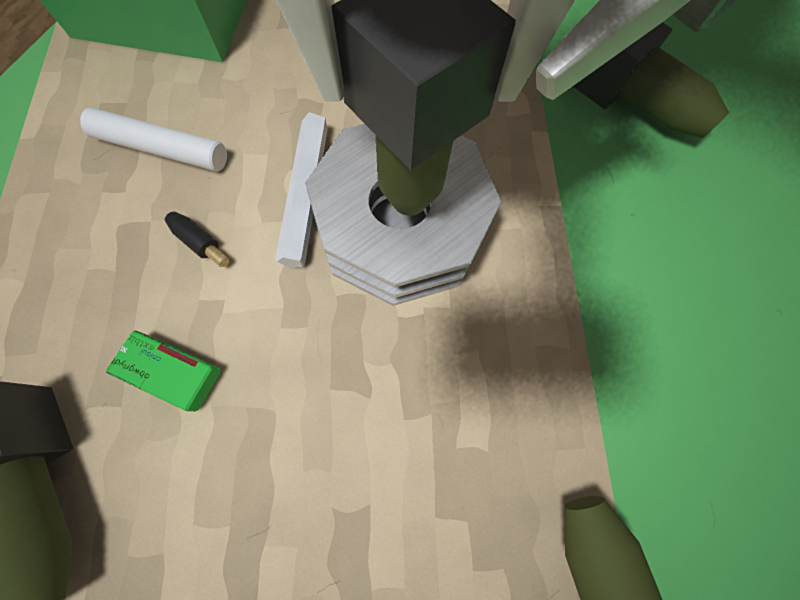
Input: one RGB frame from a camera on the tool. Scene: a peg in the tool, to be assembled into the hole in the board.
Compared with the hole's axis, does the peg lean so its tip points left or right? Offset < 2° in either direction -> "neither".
neither

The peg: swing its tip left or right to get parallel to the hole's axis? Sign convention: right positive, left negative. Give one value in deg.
-1

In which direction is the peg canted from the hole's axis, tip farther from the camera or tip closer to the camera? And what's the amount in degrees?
1° closer
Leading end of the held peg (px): (409, 200)
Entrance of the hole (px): (399, 200)
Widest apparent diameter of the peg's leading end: 34 px
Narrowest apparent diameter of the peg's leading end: 29 px
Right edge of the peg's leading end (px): (426, 202)
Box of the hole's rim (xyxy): [368, 173, 431, 228]
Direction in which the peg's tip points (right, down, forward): [-0.02, 0.32, 0.95]

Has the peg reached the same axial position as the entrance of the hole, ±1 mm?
Yes
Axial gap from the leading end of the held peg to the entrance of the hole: 0.0003 m
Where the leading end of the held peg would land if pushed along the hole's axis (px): (409, 201)
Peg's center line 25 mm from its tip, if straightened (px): (413, 162)
